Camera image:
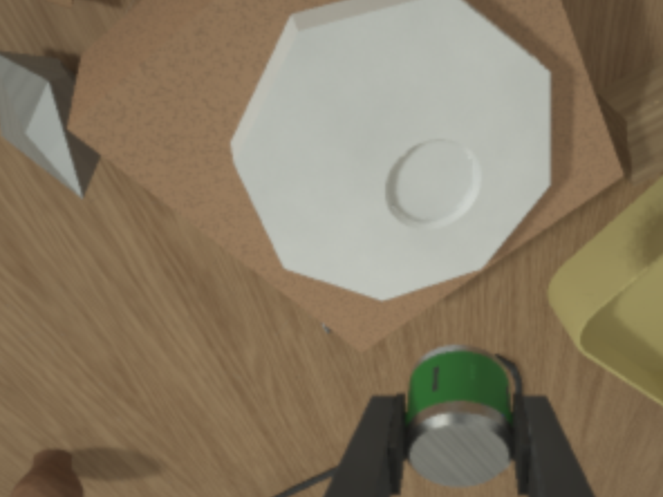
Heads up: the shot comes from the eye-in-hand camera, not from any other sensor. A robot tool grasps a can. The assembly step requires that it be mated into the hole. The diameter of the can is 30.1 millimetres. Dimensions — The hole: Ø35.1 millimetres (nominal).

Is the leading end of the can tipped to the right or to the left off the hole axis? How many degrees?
15 degrees right
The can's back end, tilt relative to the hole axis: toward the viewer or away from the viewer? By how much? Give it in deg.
14 degrees toward
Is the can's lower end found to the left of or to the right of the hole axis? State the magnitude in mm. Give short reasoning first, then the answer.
Leading end at (459, 378), hole at (434, 187)
Gap along the axis ≈ 84.7 mm
Pushed straight in, it lands at (390, 220)
Its miss has a component of 53.6 px to the left
Scale that way ≈ 2.56 px/mm
Offset = 53.6 / 2.56 = 20.9 mm
So: 20.9 mm left
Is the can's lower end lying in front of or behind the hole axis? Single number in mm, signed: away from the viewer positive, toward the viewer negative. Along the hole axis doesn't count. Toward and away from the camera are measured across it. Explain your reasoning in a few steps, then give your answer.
Leading end at (459, 378), hole at (434, 187)
Gap along the axis ≈ 84.7 mm
Pushed straight in, it lands at (390, 220)
Its miss has a component of 9.8 px away from the viewer
Scale that way ≈ 2.13 px/mm
Offset = 9.8 / 2.13 = 4.6 mm
So: 4.6
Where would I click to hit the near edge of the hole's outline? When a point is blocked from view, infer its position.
(417, 149)
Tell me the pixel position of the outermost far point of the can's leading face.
(471, 406)
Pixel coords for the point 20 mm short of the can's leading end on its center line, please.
(459, 427)
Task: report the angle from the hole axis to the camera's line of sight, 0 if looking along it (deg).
36
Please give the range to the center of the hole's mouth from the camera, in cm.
23.4 cm
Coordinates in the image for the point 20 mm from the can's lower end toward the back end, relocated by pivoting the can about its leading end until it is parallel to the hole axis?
(481, 430)
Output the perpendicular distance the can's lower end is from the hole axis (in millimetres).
21.5
